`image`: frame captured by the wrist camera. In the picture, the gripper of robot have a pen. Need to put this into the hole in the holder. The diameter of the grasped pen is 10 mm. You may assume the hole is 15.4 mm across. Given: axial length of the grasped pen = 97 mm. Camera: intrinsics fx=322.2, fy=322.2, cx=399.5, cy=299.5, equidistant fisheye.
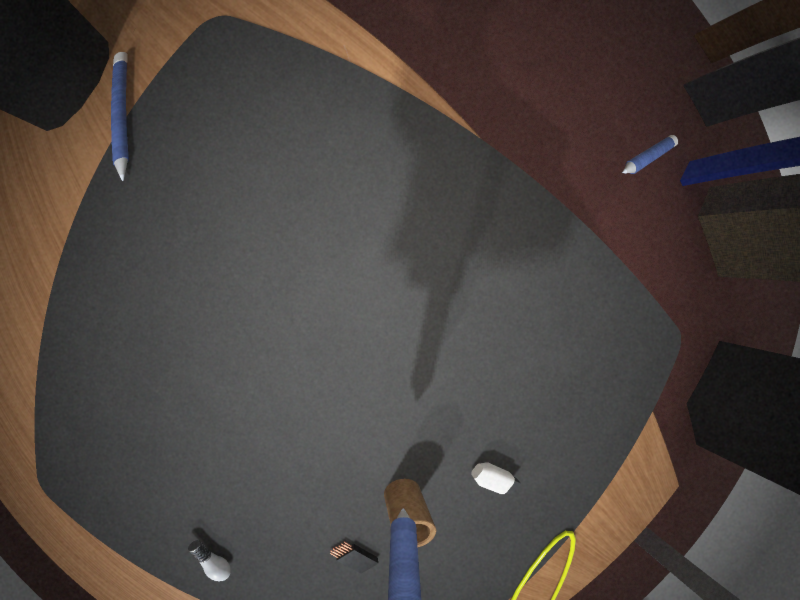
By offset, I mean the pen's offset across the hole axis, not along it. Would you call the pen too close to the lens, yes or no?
Yes
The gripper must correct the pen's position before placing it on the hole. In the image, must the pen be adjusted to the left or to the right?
To the right
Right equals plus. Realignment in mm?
2 mm
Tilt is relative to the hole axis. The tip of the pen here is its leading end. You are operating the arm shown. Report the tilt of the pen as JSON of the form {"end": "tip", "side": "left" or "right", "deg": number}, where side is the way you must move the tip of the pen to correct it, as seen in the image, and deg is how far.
{"end": "tip", "side": "left", "deg": 9}
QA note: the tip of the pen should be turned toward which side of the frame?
Left
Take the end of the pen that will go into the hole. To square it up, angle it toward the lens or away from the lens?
Toward the lens
